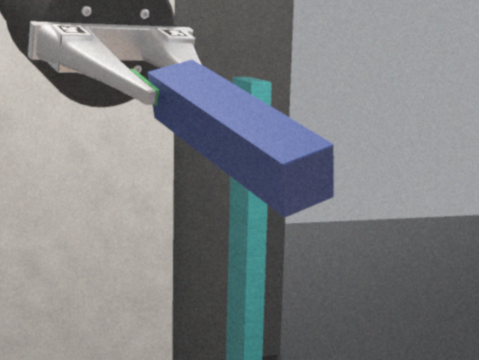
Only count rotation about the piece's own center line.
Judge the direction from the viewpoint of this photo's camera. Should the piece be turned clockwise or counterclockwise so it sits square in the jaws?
Clockwise
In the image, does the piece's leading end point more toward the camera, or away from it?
Toward
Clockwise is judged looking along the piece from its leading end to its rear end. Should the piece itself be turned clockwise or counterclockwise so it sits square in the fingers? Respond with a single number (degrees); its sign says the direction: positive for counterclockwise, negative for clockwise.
-16
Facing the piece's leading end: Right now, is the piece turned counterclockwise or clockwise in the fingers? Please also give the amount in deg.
16° counterclockwise
